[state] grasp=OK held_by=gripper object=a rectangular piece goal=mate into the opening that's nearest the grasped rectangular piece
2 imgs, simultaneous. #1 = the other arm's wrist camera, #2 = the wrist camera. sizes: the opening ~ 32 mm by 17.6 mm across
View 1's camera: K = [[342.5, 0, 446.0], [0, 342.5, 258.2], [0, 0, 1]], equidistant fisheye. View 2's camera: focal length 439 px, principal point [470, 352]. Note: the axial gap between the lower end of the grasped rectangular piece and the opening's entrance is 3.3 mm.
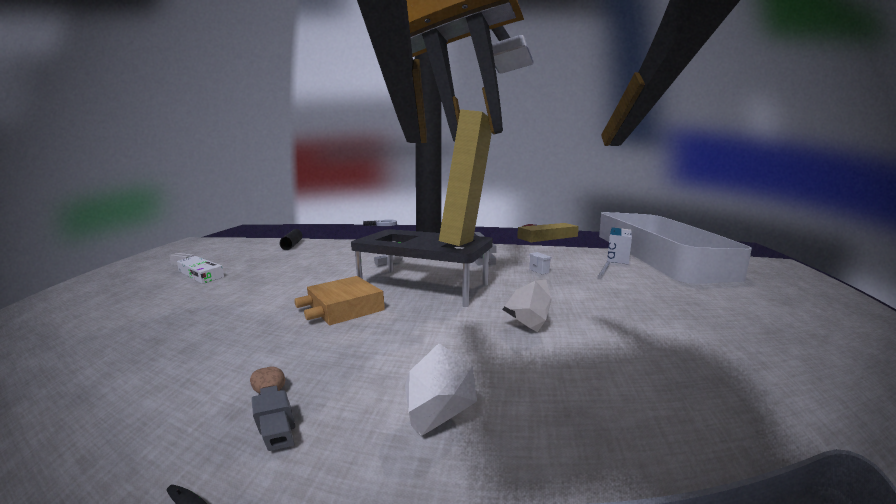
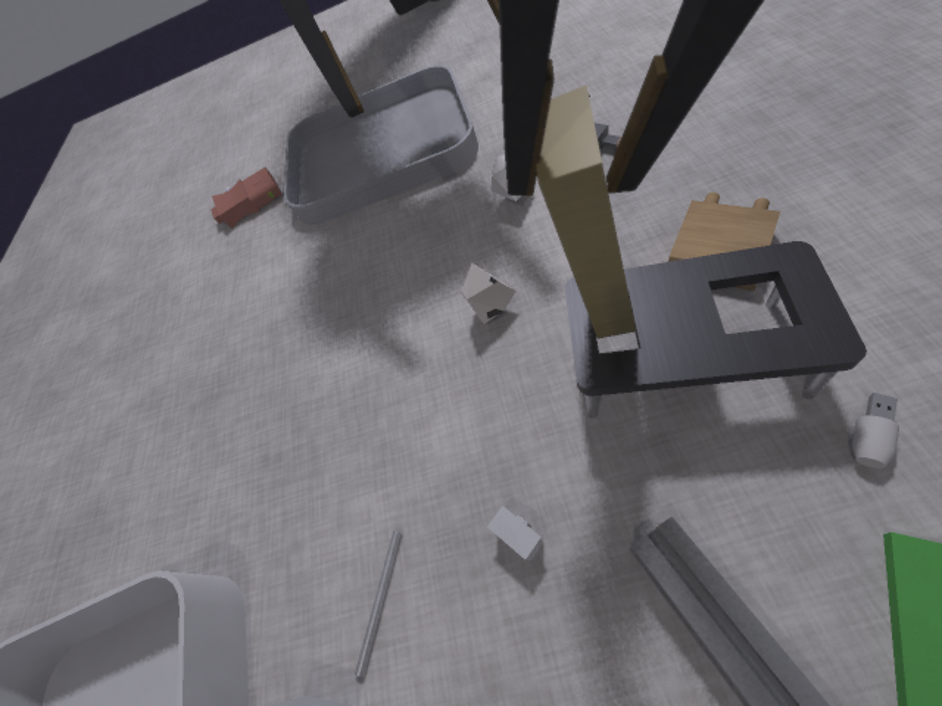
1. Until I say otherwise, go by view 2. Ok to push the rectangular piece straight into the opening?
Not yet. Swing the rectangular piece's top 7° right and 6° away from the camera, pivoting on its lower end. Shift the rectangular piece 1.3 mm right and 6.2 mm towards the camera. Then slide it straight in.
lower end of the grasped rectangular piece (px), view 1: [456, 240]
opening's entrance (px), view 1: [459, 243]
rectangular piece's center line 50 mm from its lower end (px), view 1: [467, 176]
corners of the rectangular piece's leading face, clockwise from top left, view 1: [438, 240], [454, 236], [472, 240], [459, 246]
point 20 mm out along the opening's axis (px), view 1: [459, 218]
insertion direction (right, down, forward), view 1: [0.00, 0.96, 0.27]
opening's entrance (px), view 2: [614, 320]
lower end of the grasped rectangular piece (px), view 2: [611, 305]
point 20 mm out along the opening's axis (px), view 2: [614, 294]
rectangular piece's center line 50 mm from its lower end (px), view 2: [592, 239]
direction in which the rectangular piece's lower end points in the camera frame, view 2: [0.40, 0.40, 0.83]
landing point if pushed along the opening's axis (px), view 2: [611, 309]
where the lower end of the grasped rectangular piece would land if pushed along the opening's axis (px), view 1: [456, 245]
